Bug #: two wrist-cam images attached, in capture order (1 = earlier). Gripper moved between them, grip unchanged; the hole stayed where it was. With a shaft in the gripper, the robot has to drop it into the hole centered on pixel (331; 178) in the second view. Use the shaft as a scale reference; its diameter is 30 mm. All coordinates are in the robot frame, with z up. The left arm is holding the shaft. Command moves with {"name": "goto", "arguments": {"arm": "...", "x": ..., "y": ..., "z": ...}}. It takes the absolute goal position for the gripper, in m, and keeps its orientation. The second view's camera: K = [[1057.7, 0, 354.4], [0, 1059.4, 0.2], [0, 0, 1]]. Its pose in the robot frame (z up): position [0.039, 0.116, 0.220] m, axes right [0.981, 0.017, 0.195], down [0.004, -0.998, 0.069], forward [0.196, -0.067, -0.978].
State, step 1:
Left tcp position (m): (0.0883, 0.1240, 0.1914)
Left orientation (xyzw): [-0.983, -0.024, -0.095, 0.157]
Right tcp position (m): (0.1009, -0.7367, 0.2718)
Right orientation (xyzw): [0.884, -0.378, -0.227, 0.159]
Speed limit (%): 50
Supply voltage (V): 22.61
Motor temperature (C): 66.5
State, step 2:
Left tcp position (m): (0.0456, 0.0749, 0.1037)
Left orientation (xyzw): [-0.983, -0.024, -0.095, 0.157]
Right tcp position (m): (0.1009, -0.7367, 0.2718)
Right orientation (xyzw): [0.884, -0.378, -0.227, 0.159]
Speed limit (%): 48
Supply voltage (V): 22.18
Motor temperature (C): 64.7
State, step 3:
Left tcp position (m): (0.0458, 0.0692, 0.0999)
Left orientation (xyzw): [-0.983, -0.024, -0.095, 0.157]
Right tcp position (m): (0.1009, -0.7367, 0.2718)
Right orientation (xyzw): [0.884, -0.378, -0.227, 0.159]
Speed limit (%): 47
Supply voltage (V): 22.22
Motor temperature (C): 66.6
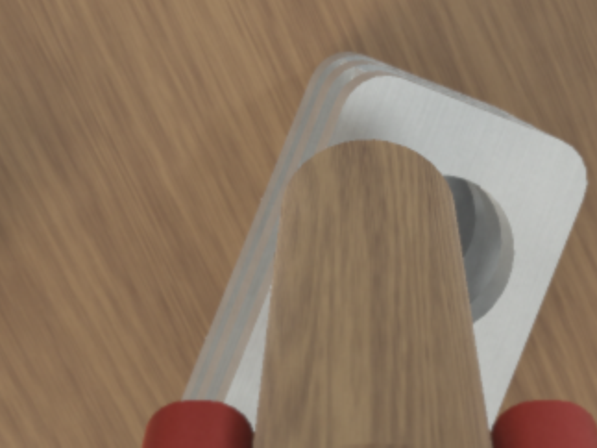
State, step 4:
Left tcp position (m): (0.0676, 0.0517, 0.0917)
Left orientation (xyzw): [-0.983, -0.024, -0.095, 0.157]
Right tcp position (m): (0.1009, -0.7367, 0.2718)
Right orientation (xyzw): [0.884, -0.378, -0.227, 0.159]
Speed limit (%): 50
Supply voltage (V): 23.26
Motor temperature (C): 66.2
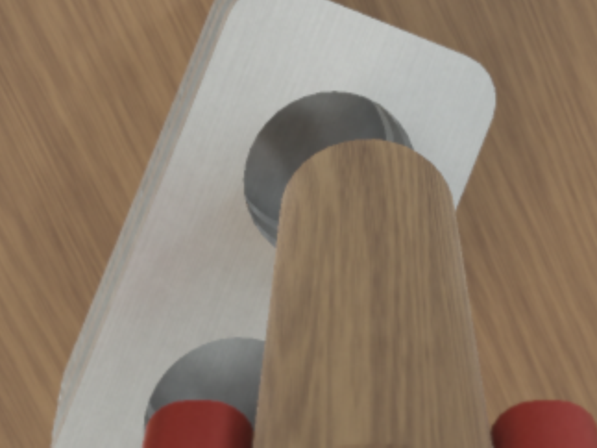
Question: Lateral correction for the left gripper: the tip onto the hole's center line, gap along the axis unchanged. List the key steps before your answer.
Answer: Now at (0.0676, 0.0517, 0.0917)
Move by (-0.0050, 0.0048, 0.0000)
x: 0.0676 - 0.0050 = 0.0626
y: 0.0517 + 0.0048 = 0.0565
z: 0.0917 + 0.0000 = 0.0917
Answer: {"name": "goto", "arguments": {"arm": "left", "x": 0.0626, "y": 0.0565, "z": 0.0917}}
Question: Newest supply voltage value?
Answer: 23.26 V
